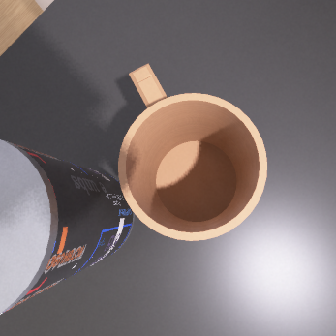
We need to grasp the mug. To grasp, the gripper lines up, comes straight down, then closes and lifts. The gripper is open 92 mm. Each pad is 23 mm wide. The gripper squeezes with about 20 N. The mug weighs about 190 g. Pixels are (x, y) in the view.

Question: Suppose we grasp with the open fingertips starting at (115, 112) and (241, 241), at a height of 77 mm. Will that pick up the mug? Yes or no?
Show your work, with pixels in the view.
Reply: Way in: clear.
The fingers overlap it by 14 mm from their tips.
Width at the pads: 67 mm
Once gripped, the pads press on it head-on.
Weight: about 190 g
Center of mass: (190, 166), 11 mm horizontally from the middle of where it's gripped
The pads can hold that.
Answer: Yes
